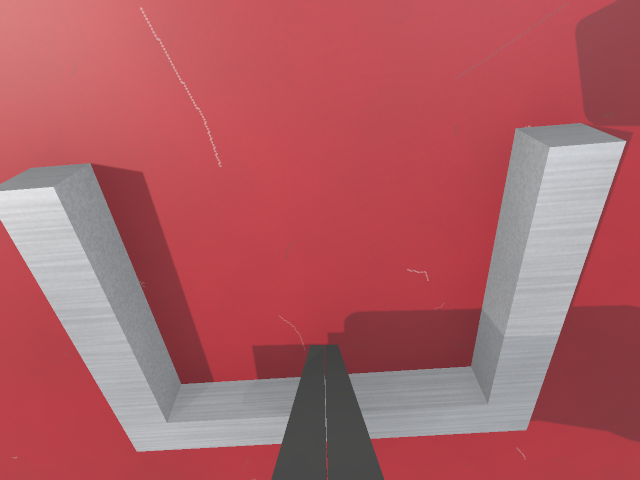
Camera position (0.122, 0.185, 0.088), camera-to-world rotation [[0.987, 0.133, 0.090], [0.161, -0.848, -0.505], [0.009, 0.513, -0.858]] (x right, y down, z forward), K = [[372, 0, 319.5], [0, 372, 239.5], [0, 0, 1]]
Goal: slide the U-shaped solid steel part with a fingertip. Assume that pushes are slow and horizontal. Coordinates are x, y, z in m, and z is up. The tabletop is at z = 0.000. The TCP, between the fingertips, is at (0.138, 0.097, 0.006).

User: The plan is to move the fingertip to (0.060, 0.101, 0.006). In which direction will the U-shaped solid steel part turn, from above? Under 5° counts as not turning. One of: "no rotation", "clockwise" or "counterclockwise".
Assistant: no rotation

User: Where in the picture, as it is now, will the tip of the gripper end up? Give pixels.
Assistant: (58, 313)

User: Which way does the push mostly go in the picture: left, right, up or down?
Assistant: left

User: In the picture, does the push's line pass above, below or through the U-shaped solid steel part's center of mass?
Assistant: Through it

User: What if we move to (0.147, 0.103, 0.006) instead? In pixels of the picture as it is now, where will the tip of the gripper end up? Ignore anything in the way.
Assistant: (354, 342)

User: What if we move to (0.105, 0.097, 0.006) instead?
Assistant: (217, 341)

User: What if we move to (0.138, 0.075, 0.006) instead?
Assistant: (313, 396)

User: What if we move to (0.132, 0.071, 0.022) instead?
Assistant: (290, 449)
